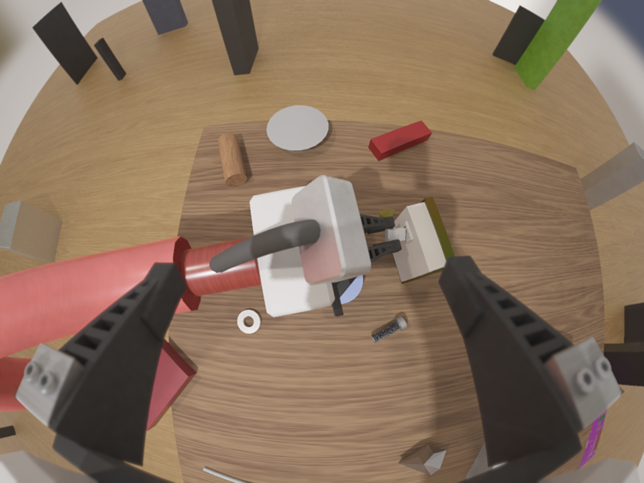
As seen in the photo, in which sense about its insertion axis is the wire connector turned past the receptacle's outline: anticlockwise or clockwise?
clockwise

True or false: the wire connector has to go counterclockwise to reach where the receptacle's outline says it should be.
True.

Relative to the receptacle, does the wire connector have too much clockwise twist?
Yes.

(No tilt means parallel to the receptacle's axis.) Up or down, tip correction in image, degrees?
Up 7°

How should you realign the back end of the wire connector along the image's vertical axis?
Tilt it down
